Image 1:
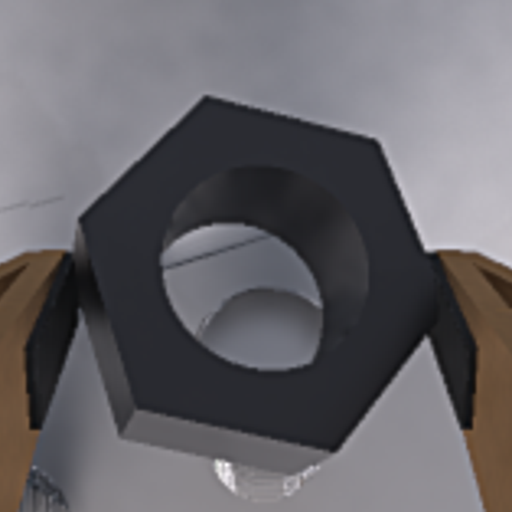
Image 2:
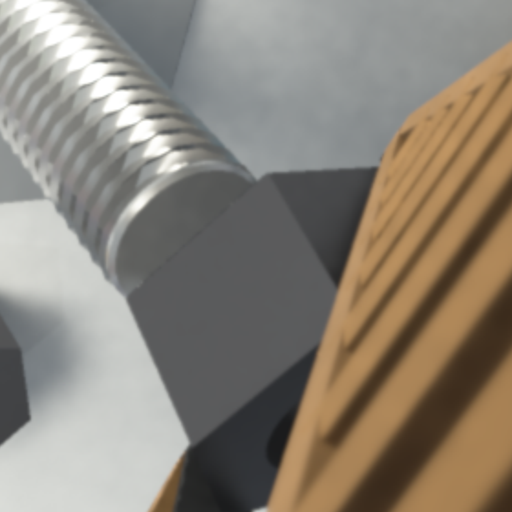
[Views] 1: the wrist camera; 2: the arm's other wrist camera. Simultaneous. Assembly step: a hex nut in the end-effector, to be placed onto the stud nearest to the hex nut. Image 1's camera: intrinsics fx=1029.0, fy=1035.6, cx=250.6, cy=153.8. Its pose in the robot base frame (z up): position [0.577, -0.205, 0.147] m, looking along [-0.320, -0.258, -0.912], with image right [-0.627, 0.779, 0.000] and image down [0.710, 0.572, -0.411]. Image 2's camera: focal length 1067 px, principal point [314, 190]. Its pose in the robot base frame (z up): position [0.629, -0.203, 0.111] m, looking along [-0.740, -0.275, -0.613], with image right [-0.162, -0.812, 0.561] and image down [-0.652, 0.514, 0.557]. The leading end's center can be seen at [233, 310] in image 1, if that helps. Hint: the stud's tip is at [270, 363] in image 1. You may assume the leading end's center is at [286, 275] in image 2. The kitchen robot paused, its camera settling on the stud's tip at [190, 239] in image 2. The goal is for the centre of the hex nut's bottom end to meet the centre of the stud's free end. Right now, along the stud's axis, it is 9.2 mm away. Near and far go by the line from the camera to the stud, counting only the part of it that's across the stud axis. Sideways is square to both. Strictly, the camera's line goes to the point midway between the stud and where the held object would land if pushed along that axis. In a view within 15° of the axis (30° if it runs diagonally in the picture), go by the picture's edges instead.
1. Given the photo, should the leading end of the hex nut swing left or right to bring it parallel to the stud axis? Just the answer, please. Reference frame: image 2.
left
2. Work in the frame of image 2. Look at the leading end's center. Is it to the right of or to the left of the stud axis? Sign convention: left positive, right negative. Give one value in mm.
-4.2
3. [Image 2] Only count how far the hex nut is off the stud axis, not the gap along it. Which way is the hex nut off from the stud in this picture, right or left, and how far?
Right, 4.2 mm
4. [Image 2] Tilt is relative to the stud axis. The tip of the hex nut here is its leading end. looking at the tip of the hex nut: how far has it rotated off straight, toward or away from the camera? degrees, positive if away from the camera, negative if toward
-5°
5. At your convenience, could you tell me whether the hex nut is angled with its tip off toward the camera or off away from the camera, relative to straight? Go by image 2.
Toward
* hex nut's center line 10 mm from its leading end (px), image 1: [257, 277]
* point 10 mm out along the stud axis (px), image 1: [272, 336]
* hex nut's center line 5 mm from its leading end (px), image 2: [312, 322]
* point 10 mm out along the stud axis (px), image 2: [250, 310]
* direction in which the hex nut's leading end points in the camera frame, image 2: [-0.44, -0.71, 0.55]
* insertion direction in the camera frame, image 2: [-0.56, -0.56, 0.61]
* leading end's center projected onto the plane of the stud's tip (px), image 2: [230, 213]
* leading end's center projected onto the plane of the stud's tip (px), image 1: [235, 336]
